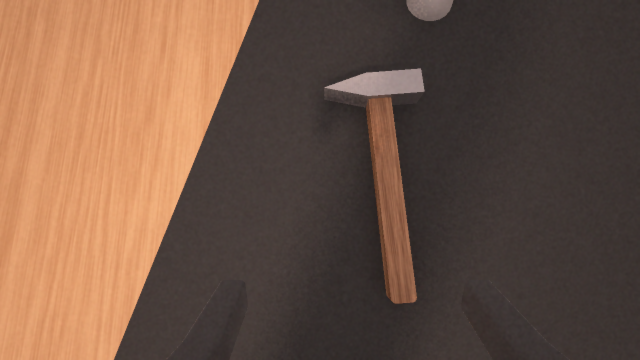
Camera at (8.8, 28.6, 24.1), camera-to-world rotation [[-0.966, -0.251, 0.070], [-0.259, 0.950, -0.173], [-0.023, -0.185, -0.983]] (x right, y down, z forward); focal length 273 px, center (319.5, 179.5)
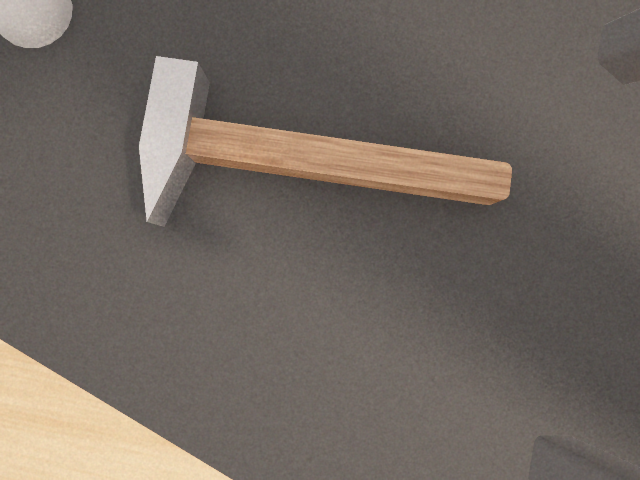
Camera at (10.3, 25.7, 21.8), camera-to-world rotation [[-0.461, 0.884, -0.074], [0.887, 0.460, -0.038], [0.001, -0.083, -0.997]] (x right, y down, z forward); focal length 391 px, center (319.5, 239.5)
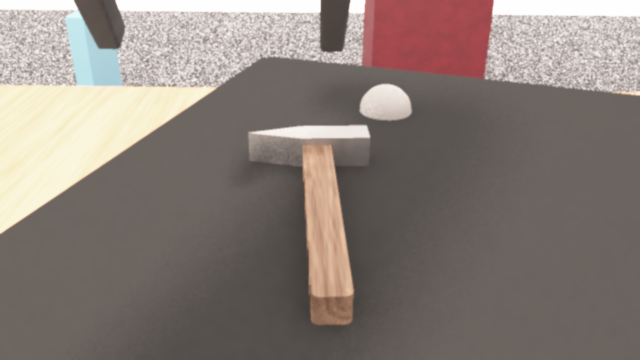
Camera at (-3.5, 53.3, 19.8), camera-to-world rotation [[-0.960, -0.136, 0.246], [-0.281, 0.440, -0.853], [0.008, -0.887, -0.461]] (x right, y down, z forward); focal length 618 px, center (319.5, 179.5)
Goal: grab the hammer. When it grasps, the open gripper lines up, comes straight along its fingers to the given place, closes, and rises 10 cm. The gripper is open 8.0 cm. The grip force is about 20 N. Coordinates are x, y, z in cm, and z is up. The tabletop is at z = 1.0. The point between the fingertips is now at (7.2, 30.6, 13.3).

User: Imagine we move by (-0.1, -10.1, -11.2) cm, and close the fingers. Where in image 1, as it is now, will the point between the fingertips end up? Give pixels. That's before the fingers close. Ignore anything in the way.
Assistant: (371, 141)

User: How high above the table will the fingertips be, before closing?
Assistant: 1.1 cm

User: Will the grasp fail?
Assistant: No.

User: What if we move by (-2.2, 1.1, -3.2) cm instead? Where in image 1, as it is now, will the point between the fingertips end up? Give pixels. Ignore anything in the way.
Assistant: (387, 316)

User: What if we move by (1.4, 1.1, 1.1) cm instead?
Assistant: (306, 326)

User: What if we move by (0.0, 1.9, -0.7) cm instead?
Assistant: (340, 341)

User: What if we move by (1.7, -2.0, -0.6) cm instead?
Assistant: (322, 230)
